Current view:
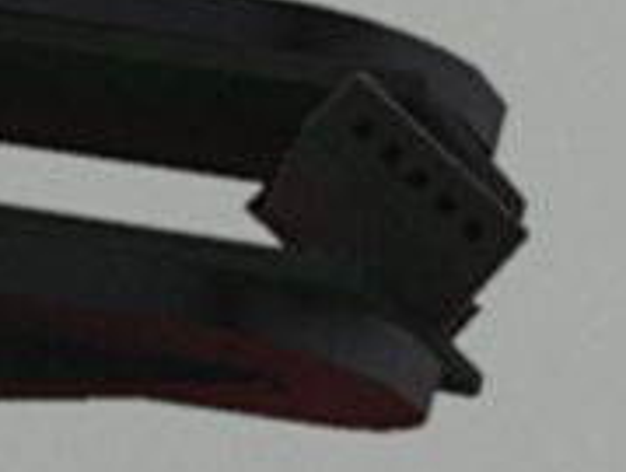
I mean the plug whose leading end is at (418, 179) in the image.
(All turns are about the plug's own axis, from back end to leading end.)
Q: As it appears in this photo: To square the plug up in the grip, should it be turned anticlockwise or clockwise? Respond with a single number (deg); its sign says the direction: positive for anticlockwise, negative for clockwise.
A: 28.1
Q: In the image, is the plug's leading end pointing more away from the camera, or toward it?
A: toward
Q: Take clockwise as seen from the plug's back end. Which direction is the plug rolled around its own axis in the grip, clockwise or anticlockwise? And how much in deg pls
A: anticlockwise, 28.1°
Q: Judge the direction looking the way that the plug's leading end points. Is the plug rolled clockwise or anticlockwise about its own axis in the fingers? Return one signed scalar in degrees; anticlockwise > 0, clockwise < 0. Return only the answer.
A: 28.1
